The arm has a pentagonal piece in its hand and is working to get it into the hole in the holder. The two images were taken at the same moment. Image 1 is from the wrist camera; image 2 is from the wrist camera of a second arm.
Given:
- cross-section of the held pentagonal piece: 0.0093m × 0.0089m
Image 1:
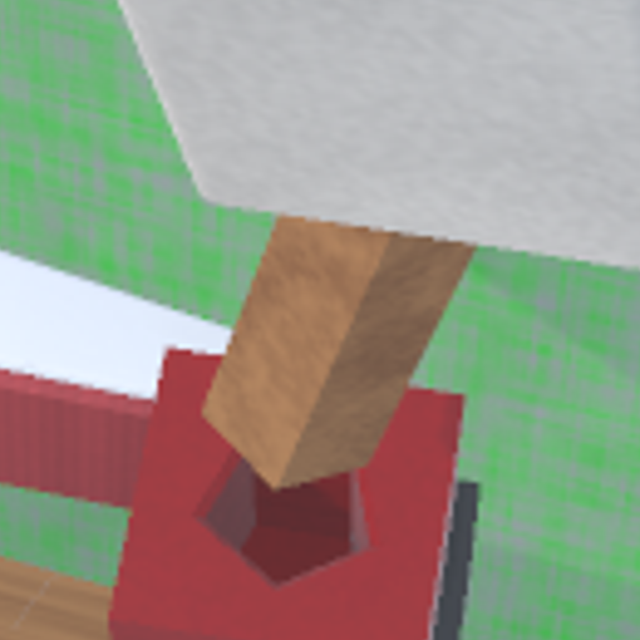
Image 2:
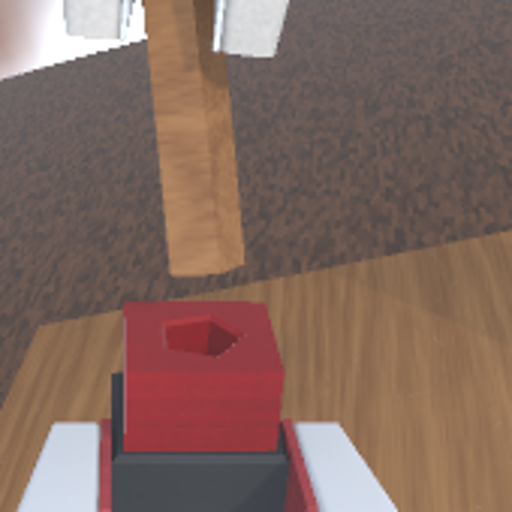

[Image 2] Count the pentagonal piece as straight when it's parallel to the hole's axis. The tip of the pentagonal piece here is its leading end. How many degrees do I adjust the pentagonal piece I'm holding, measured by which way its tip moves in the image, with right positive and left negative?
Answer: -7.8°

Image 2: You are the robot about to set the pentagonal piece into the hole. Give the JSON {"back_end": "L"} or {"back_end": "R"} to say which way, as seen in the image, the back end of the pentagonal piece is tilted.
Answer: {"back_end": "L"}

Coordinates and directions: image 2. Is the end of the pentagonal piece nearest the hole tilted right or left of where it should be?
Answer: right

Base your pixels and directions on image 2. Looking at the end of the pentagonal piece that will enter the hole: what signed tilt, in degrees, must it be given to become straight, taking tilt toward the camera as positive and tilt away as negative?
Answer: -13.9°

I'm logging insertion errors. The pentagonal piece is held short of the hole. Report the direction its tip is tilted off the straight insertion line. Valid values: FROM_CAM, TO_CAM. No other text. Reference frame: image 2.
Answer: TO_CAM
